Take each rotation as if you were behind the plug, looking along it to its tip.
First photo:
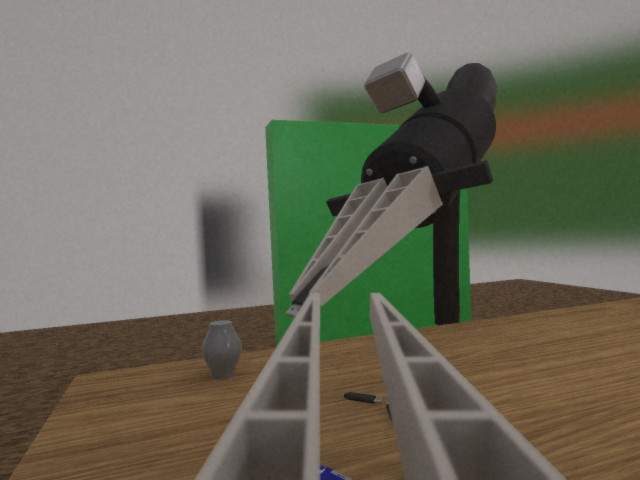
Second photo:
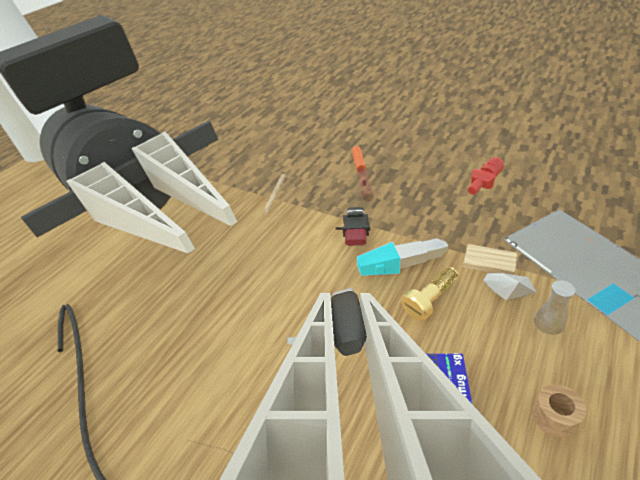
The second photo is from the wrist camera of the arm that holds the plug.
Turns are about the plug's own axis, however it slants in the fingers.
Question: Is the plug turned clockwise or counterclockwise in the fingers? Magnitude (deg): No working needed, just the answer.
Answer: counterclockwise, 17 degrees
